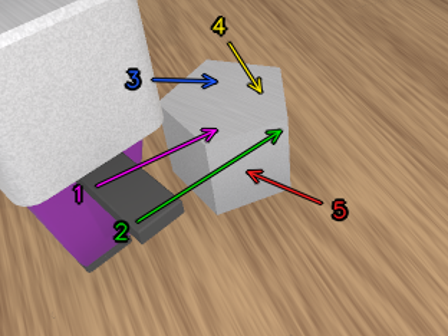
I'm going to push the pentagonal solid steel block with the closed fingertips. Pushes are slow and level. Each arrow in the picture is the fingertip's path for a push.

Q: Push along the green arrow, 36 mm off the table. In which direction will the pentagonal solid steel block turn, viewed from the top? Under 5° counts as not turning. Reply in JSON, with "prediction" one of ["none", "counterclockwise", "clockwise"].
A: {"prediction": "counterclockwise"}
